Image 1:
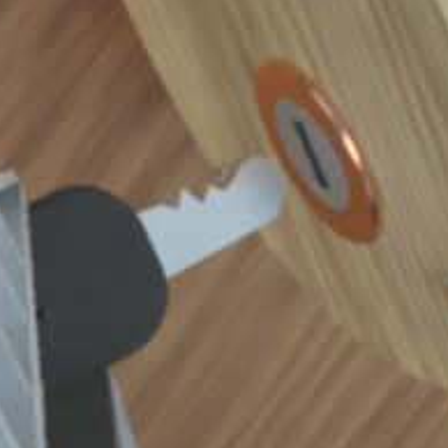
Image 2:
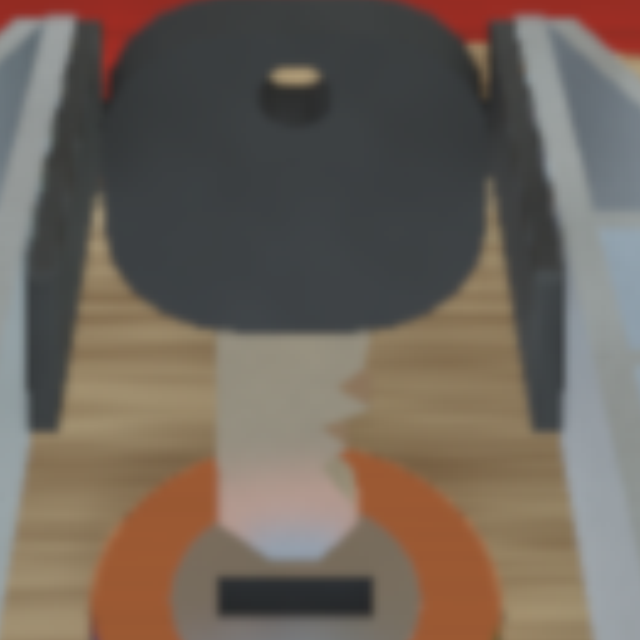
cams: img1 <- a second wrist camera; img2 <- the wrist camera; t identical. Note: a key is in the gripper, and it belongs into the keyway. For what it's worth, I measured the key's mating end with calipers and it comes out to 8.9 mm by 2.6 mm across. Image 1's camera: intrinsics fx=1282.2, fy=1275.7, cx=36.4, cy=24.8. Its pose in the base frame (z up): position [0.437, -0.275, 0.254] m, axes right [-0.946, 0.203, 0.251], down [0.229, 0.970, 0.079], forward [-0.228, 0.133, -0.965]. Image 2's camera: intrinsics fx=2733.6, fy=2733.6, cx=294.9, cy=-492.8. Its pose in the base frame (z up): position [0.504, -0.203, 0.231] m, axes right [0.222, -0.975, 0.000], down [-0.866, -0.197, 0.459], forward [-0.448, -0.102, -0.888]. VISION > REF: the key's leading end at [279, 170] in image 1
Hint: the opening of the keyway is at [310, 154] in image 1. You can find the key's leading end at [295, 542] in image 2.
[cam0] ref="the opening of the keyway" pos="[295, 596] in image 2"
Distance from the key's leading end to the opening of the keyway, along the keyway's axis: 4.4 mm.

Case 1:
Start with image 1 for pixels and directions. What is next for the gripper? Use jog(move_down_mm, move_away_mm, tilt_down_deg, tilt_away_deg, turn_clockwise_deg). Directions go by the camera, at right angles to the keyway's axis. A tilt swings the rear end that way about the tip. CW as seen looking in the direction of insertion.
jog(0.1, -0.1, 0, 0, 0)
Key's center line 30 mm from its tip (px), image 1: [58, 291]
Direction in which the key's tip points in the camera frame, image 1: [0.88, -0.44, 0.20]
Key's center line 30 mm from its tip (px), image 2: [295, 145]
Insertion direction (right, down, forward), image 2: [0.00, 0.89, 0.46]
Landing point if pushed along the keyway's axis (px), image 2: [295, 594]
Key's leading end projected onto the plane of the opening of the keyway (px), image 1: [310, 154]
